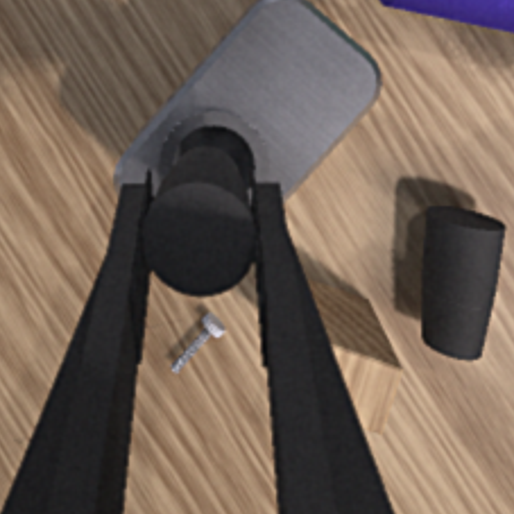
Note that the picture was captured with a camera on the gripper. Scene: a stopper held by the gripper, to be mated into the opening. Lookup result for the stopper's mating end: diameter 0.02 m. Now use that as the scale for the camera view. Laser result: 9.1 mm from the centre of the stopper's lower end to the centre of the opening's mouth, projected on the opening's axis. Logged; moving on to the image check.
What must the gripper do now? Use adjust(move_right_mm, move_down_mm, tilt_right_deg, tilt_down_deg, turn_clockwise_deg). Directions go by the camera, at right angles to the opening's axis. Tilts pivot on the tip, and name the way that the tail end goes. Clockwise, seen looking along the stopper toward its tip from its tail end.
adjust(1.8, -1.2, 0, -2, 0)
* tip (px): (205, 179)
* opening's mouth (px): (214, 166)
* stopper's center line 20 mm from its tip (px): (202, 207)
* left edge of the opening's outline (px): (173, 165)
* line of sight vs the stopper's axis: 17°
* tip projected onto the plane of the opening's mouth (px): (206, 170)
